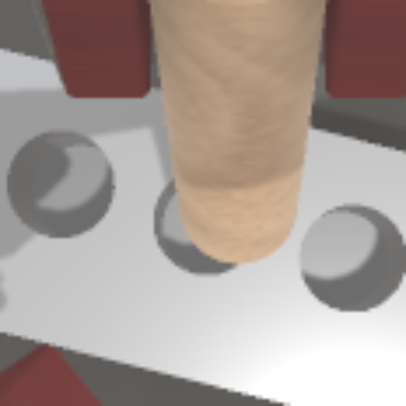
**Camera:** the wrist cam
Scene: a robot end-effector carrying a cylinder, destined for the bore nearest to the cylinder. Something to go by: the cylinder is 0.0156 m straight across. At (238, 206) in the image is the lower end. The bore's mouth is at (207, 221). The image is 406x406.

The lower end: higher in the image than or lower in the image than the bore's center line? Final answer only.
Higher
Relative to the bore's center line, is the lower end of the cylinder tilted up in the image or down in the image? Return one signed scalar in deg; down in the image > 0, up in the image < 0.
14
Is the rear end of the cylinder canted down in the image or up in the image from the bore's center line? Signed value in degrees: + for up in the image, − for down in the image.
14
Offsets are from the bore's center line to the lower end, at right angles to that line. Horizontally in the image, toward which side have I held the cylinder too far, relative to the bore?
The right.
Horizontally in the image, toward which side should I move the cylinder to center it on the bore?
The left.
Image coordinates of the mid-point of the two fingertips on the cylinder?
(238, 26)
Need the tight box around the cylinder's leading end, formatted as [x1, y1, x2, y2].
[179, 150, 296, 263]
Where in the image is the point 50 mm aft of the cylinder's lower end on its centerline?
(238, 58)
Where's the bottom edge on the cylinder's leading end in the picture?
(238, 263)
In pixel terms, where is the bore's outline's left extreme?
(153, 221)
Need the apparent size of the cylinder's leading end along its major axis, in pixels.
118 px
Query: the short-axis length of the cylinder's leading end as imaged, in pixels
113 px
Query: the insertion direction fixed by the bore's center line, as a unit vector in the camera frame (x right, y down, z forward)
[0.00, -0.03, 1.00]
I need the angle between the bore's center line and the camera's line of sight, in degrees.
2°
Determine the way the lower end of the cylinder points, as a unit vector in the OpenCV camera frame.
[0.00, 0.22, 0.98]
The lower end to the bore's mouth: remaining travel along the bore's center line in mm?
Can't tell exactly from nearly end-on: roughly 16 to 39 mm. A side view would help.
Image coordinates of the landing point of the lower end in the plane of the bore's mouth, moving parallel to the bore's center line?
(238, 214)
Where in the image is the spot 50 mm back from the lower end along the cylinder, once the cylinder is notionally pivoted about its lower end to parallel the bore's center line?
(238, 183)
